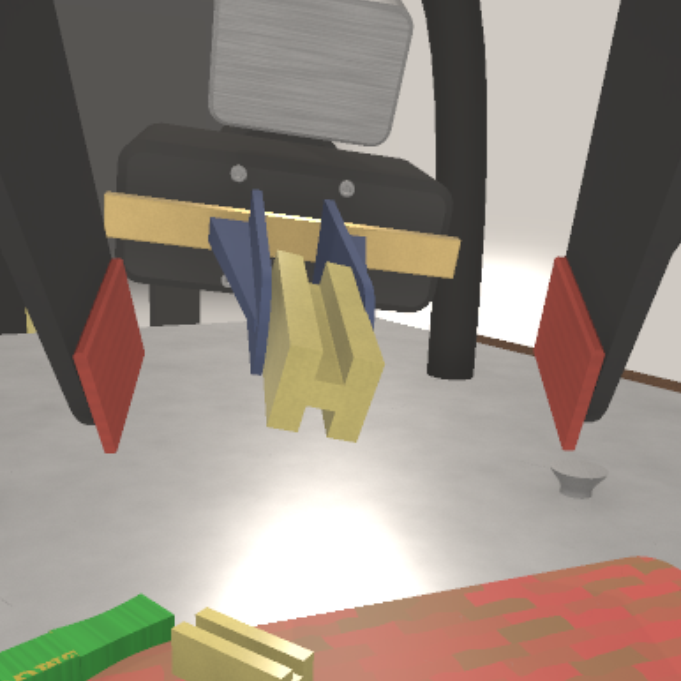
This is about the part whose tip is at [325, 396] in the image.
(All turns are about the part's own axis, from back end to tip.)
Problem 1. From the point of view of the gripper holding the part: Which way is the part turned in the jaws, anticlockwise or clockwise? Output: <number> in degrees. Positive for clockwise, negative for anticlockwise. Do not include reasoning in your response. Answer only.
-7.1
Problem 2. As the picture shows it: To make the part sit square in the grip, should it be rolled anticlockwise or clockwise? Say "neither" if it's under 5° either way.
Anticlockwise
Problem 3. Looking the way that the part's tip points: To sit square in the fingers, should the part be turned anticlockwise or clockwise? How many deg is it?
Clockwise, 7.1°
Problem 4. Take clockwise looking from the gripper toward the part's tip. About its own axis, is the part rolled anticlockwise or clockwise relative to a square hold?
Anticlockwise
